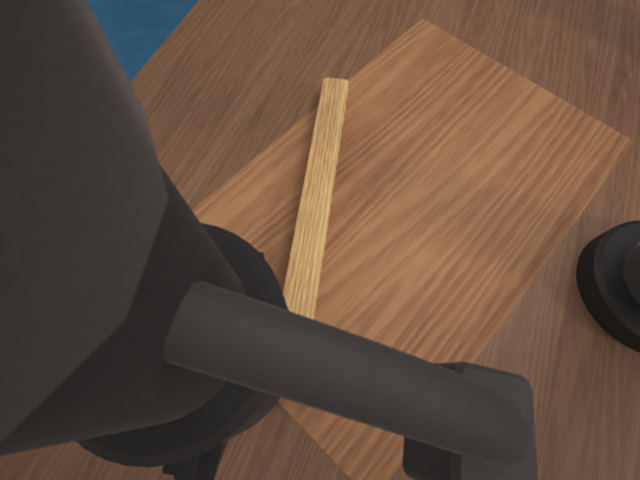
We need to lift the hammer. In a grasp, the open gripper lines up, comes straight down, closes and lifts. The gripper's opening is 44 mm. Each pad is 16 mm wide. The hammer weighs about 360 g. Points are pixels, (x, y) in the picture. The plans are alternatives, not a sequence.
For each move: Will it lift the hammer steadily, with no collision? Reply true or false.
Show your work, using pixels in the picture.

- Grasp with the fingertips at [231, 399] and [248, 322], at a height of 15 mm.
Way in: clear.
The fingers overlap it by 9 mm from their tips.
Width at the pads: 23 mm
Once gripped, the pads press on it head-on.
Weight: about 360 g
Center of mass: [287, 342], 31 mm horizontally from the middle of where it's gripped
The pads can hold that.
Answer: true

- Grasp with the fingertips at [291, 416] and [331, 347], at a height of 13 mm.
Way in: clear.
The fingers overlap it by 10 mm from their tips.
Width at the pads: 26 mm
Once gripped, the pads press on it about 10° from head-on.
Weight: about 360 g
Center of mass: [287, 342], 26 mm horizontally from the middle of where it's gripped
The pads can hold that.
Answer: true

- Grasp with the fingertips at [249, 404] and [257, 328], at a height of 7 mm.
Way in: clear.
The fingers overlap it by 17 mm from their tips.
Width at the pads: 24 mm
Once gripped, the pads press on it about 5° from head-on.
Weight: about 360 g
Center of mass: [287, 342], 26 mm horizontally from the middle of where it's gripped
The pads can hold that.
Answer: true
